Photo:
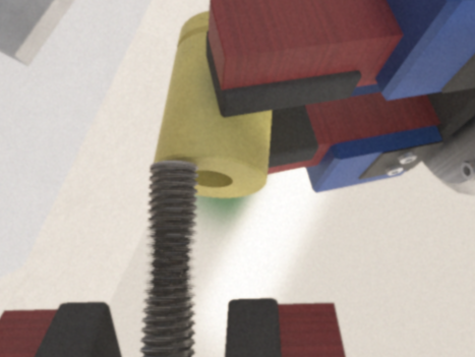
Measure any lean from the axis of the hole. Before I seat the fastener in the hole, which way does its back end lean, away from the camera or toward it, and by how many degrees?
Away from the camera, by 9 degrees.
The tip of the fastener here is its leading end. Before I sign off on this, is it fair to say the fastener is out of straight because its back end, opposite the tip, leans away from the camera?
Yes
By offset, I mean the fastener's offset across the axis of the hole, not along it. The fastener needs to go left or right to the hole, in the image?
Right
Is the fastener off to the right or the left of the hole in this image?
The left
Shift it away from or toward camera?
Away
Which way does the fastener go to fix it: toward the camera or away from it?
Away from the camera, 7 mm.
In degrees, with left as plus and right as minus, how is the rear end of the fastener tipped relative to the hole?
-7°
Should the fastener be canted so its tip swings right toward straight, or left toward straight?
Right
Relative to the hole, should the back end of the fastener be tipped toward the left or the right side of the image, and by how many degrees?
Toward the left side, 7 degrees
